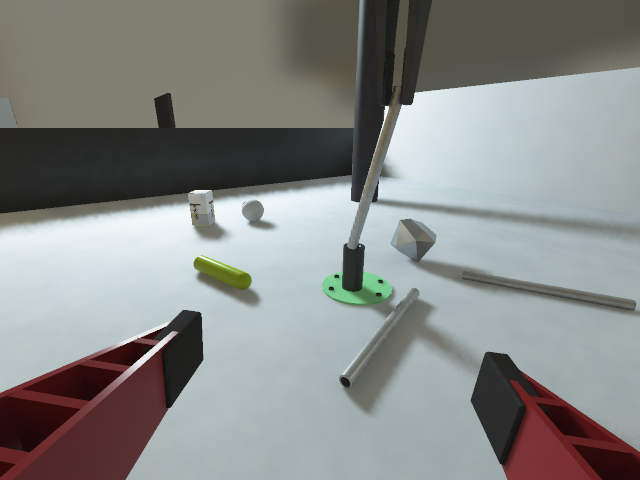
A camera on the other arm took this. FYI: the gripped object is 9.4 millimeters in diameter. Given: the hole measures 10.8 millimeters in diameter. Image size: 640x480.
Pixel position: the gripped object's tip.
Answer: (351, 246)
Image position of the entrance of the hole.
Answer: (354, 246)
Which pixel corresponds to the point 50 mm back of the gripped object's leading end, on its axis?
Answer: (367, 195)
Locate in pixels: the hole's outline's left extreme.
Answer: (348, 245)
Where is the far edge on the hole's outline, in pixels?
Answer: (354, 244)
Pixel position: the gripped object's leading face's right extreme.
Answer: (356, 248)
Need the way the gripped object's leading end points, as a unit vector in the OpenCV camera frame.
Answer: [-0.20, 0.87, 0.46]
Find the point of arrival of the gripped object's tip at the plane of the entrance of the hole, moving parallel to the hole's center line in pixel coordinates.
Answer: (351, 248)
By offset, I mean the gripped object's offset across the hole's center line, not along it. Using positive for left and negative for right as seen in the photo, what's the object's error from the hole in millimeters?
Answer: +2.1 mm
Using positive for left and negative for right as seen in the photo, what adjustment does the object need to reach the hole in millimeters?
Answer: -2.1 mm
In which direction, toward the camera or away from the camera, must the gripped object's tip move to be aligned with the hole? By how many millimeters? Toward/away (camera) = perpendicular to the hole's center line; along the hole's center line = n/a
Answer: Hard to tell from this view: probably between 1.0 mm away and 13.0 mm away. A closer look or another angle would help.
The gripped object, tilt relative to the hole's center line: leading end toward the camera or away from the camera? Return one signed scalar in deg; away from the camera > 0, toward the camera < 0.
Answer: +6
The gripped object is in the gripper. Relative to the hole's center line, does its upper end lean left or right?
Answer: right
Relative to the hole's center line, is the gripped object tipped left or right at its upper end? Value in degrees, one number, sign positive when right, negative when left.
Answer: +13
